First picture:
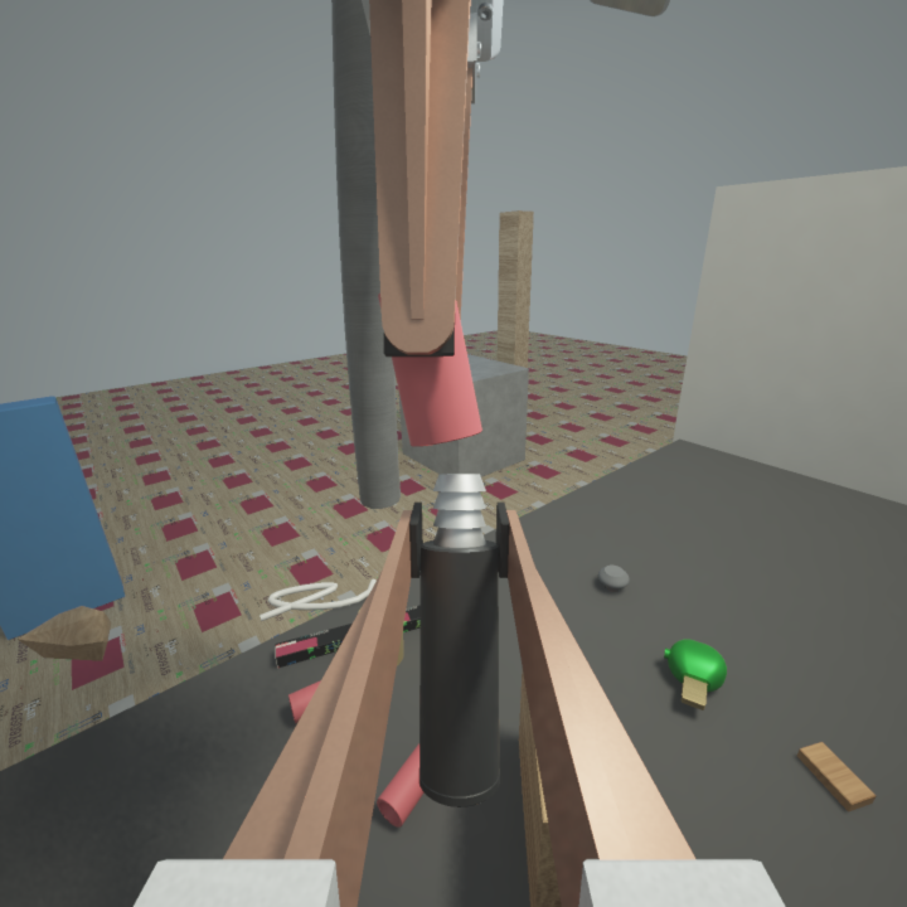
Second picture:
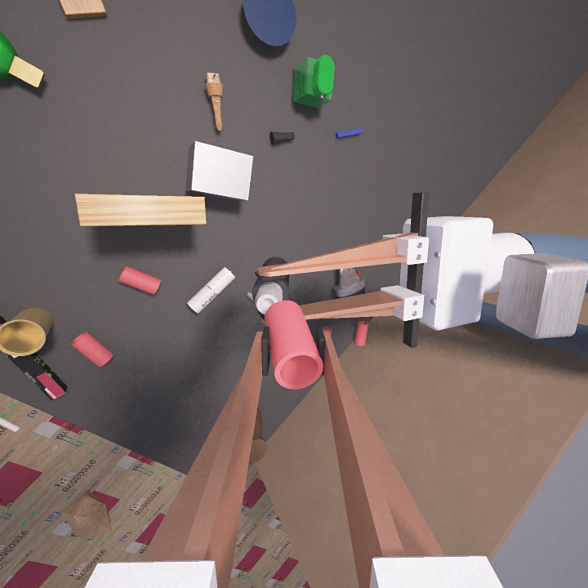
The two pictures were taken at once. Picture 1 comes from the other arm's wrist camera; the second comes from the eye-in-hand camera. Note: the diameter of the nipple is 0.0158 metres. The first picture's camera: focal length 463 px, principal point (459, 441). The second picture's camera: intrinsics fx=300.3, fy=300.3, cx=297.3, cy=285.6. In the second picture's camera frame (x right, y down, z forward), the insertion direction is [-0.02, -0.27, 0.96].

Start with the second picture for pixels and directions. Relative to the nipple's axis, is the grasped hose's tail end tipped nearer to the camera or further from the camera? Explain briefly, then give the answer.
Leading end at (283, 316)
30 mm back along its center line: (294, 352)
If it were straight, that would be at (281, 342)
The difference has a component of 9.9 px further from the camera
At about 2.04 px/mm, that's 9.9 / 2.04 = 4.9 mm
Its tail end leans asin(4.9 / 30) = 9° that way, so its leading end points nearer to the camera
=> further
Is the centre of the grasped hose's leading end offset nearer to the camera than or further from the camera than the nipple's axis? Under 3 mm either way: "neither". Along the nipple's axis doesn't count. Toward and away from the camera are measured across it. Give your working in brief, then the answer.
The second picture: leading end at (283, 316), nipple at (267, 304)
The first picture: leading end at (446, 438), nipple at (459, 474)
Let g be the gap along the axis, d the offset away from the second picture's camera, and s the offset to the right in the second picture
s ≈ 9.7 mm
In the second picture it looks 4.3 mm out along the axis: 0.34 g + 0.94 d - 0.08 s = 4.3
In the first picture it looks 10.1 mm out along the axis: 1.0 g = 10.1
Solving: g = 10.1 mm, d = 1.7 mm
=> neither
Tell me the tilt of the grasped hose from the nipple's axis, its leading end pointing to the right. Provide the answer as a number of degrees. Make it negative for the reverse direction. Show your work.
Leading end at (283, 316)
30 mm back along its center line: (294, 352)
If it were straight, that would be at (281, 342)
The difference has a component of 14.3 px to the right
At about 2.24 px/mm, that's 14.3 / 2.24 = 6.4 mm
Its tail end leans asin(6.4 / 30) = 12° that way, so its leading end points to the left
=> -12
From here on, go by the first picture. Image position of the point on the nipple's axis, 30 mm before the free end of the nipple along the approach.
(459, 375)
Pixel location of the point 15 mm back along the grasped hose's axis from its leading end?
(435, 386)
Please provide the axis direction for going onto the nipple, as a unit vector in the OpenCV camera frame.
[0.00, 1.00, -0.07]
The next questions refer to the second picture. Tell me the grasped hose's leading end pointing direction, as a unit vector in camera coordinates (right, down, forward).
[-0.20, -0.45, 0.87]
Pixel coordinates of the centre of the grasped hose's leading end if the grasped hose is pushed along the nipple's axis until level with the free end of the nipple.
(284, 310)
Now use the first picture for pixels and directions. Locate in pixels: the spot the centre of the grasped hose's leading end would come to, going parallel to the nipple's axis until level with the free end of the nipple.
(446, 474)
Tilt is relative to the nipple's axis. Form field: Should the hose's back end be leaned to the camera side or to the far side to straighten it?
The back end should be leaned 10° to the far side.
